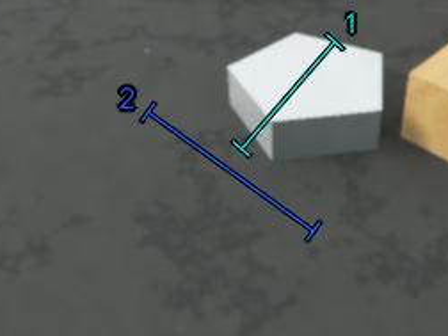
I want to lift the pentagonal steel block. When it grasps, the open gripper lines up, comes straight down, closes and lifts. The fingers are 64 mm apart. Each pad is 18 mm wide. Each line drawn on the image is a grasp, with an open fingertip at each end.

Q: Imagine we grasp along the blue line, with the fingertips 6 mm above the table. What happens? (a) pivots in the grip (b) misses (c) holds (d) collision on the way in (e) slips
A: b
